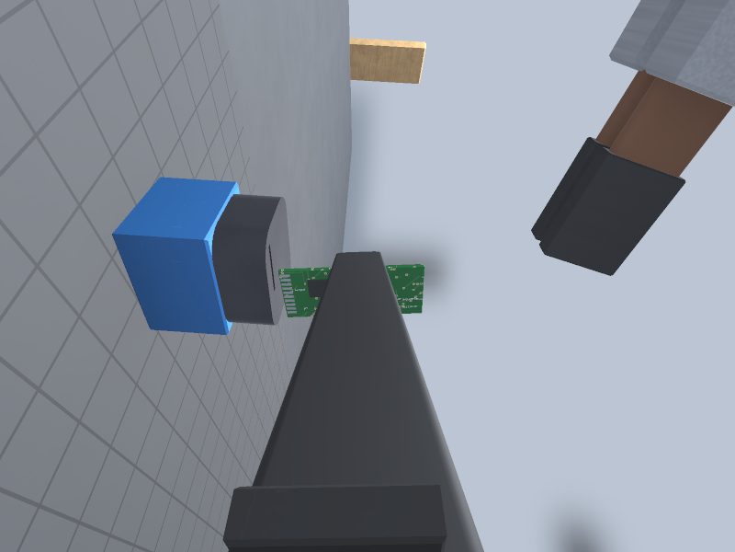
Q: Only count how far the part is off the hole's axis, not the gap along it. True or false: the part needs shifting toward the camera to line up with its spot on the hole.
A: False
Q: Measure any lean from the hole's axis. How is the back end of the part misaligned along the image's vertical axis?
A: Tilted up
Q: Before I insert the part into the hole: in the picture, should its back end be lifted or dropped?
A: Dropped
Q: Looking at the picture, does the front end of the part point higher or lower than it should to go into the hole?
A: lower
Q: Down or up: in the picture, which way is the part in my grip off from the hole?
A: down
